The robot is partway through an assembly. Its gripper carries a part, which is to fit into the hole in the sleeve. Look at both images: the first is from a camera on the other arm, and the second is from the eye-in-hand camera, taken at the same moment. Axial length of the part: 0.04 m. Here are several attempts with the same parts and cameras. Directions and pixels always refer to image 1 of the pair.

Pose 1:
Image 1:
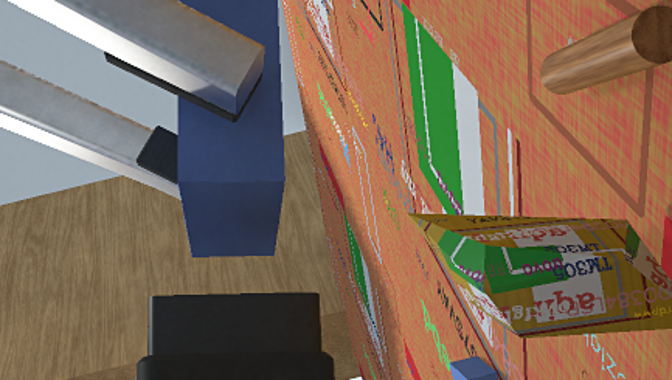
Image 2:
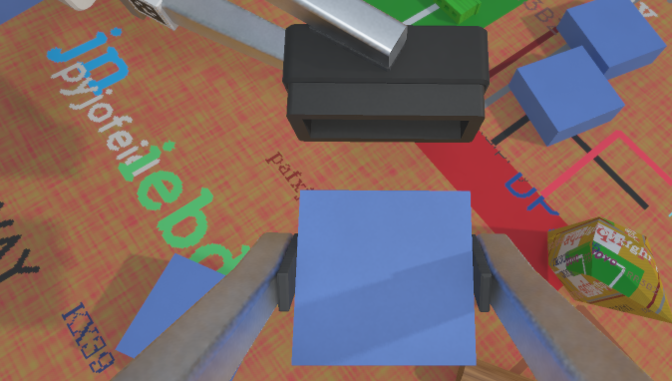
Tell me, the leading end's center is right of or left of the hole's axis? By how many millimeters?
0 mm
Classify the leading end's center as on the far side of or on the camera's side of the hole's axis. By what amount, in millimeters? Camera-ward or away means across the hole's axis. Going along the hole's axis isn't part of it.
0 mm
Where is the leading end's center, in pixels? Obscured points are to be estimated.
(232, 224)
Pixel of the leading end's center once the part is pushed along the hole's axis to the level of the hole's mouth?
(234, 327)
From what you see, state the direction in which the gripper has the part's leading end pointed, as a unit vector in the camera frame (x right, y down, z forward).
[0.03, 0.95, -0.30]

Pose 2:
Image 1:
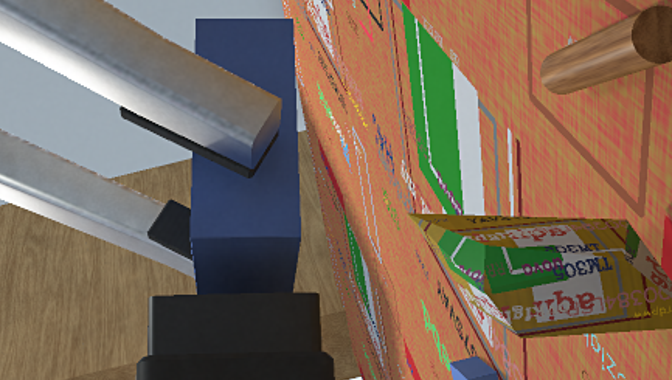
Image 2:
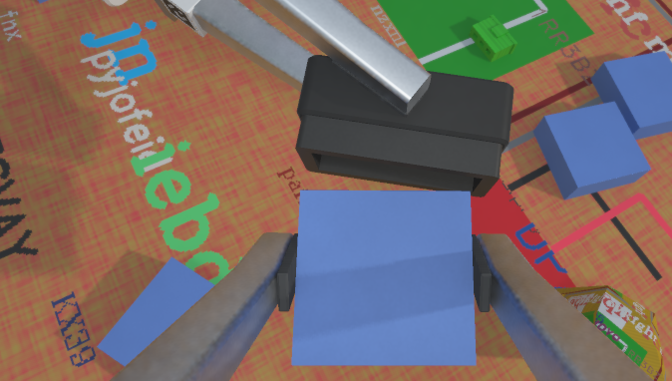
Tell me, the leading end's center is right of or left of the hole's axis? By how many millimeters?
right, 2 mm
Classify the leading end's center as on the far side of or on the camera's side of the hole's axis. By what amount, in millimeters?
camera's side, 2 mm
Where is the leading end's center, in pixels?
(245, 290)
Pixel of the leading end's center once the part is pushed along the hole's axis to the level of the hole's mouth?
(245, 325)
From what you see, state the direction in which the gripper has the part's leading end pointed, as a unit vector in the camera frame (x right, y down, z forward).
[0.01, 0.90, -0.44]

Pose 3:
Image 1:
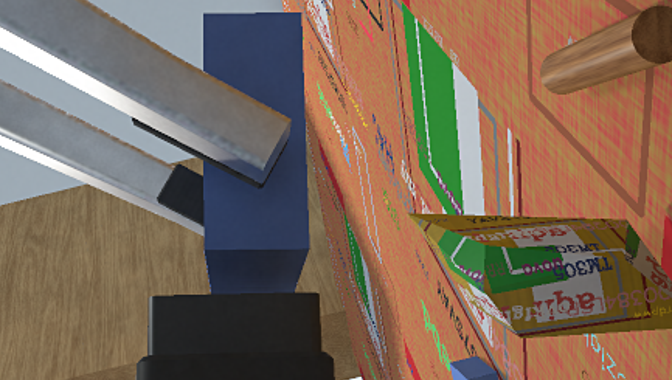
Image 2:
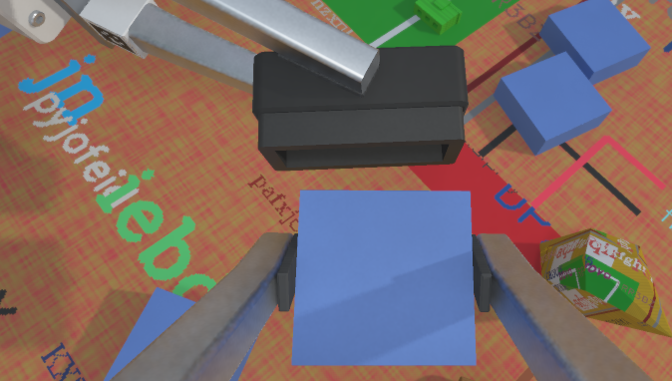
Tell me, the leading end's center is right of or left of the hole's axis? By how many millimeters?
right, 4 mm
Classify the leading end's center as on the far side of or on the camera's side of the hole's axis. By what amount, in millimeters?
far side, 5 mm
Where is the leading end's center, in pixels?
(254, 276)
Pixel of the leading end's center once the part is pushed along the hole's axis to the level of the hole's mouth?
(255, 332)
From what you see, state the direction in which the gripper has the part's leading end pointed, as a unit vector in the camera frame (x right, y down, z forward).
[0.02, 0.97, -0.26]

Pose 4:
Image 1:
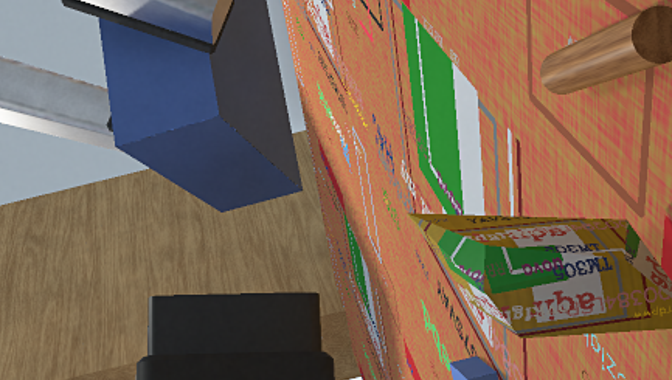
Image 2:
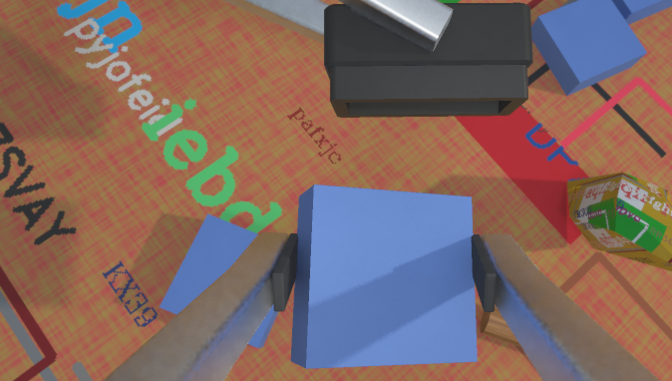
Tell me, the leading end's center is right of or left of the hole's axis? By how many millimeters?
left, 2 mm
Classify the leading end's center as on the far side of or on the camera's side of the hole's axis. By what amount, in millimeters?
camera's side, 11 mm
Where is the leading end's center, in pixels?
(220, 171)
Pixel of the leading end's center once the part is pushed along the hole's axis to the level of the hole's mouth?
(223, 313)
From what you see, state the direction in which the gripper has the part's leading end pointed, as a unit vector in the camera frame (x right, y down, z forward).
[0.16, 0.95, -0.28]
